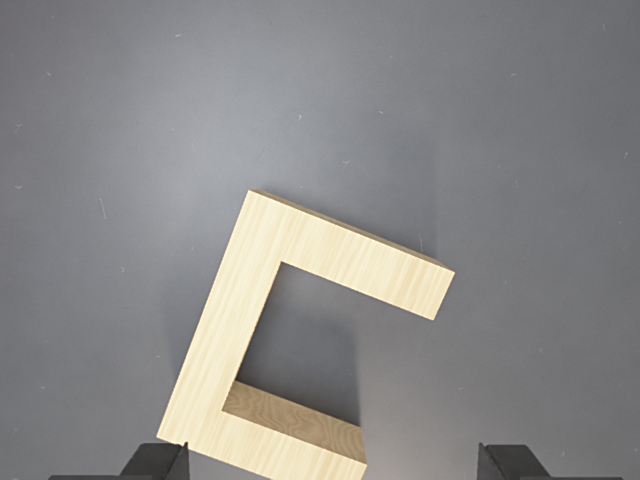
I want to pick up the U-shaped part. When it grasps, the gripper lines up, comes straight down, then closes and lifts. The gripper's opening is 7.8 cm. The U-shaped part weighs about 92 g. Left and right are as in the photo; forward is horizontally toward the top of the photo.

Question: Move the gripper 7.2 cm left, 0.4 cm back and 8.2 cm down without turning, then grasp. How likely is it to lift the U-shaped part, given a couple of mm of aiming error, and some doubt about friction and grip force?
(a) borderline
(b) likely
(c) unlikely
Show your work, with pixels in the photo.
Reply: Open fingertips: (91, 356) and (257, 357)
Their height above the table: 1.0 cm
Way in: clear.
The fingers overlap it by 1.8 cm from their tips.
Width at the pads: 3.2 cm
Once gripped, the pads press on it head-on.
Weight: about 92 g
Center of mass: (282, 336), 3.2 cm horizontally from the middle of where it's gripped
The pads can hold that.
Answer: b
